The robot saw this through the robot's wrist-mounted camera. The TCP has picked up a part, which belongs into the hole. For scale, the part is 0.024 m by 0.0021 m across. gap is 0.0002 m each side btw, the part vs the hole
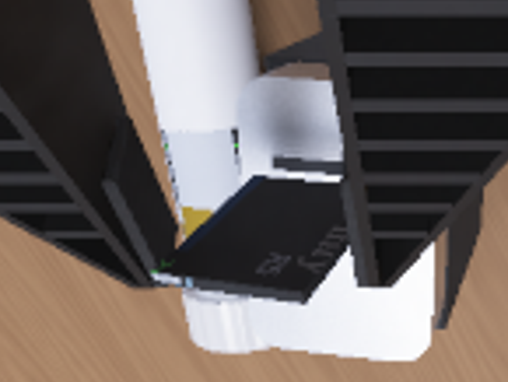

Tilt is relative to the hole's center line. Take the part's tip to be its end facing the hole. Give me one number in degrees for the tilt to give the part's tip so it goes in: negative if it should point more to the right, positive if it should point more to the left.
+9°
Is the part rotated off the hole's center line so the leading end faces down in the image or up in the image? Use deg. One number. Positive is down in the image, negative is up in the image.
-11
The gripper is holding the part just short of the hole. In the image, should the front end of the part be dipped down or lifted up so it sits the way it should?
down
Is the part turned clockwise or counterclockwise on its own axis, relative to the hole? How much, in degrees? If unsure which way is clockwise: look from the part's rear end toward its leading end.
3° counterclockwise
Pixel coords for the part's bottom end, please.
[319, 186]
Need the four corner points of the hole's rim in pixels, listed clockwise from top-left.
[270, 155], [404, 167], [403, 181], [271, 169]
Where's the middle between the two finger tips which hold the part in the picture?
[266, 258]
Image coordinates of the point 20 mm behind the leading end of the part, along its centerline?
[265, 245]
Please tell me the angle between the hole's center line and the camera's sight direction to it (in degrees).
21
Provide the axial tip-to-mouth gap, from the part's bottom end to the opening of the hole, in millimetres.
11.1
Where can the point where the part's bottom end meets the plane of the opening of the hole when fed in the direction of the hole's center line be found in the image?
[336, 168]
